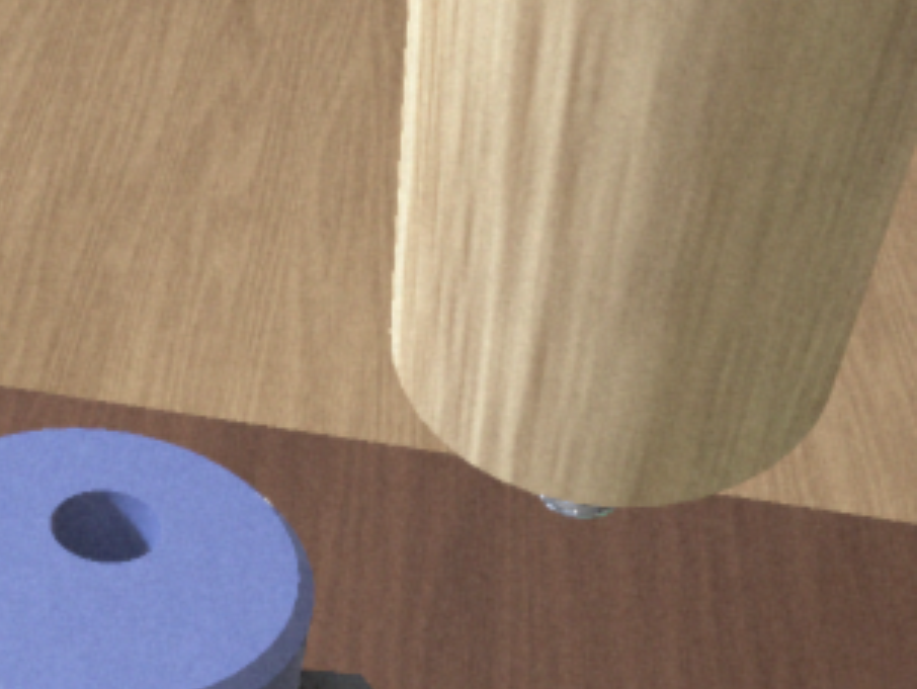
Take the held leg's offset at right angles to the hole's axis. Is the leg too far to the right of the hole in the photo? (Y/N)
Y
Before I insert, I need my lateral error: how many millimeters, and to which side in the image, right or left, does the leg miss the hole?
29 mm, right
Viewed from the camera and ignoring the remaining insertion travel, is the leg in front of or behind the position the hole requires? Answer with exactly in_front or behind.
behind
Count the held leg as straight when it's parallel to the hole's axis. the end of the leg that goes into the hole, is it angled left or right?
right
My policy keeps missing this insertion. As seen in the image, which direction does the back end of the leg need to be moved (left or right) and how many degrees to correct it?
Right, 6 degrees
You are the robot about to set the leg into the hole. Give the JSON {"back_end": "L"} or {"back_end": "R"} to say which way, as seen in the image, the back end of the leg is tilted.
{"back_end": "L"}
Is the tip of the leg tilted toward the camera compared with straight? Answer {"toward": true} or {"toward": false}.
{"toward": false}
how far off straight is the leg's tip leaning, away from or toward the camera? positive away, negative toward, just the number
+16°
